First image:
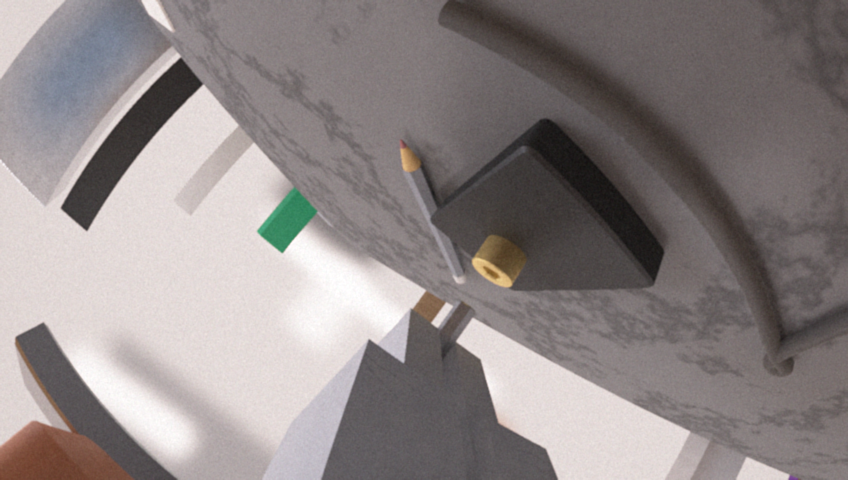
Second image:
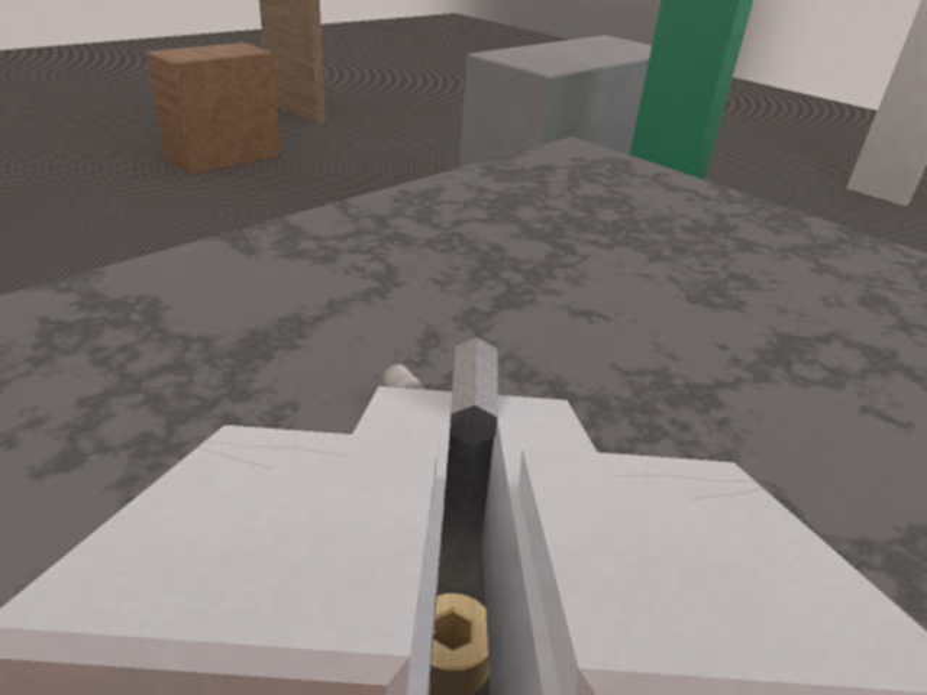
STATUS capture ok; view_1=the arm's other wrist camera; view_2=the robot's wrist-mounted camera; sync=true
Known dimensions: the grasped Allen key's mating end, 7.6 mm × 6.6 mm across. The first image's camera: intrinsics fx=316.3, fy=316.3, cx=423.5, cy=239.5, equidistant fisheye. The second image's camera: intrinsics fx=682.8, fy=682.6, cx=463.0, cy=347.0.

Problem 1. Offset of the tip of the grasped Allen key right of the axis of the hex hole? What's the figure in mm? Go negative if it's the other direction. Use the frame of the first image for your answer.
-0.6
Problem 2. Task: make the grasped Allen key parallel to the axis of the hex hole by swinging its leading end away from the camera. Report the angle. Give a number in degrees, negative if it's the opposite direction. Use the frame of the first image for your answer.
0
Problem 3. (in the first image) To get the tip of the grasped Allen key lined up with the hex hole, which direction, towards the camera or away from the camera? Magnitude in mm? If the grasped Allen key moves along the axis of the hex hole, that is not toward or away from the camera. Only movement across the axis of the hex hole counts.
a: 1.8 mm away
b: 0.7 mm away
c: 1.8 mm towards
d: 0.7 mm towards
c
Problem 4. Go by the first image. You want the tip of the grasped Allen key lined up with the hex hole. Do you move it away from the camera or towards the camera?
towards
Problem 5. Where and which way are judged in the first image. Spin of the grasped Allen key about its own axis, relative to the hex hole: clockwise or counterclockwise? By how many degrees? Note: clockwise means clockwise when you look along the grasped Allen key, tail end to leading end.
clockwise, 1 degree
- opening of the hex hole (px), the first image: (491, 273)
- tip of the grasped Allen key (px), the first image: (467, 306)
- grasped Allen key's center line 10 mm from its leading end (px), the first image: (449, 331)
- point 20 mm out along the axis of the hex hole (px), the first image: (456, 323)
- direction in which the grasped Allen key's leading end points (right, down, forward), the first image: [0.59, -0.76, 0.26]
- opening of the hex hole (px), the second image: (453, 628)
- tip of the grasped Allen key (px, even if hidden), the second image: (457, 574)
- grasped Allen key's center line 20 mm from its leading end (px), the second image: (465, 493)
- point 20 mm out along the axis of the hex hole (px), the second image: (460, 557)
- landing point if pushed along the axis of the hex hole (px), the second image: (453, 619)
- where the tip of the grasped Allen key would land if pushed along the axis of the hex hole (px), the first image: (488, 274)
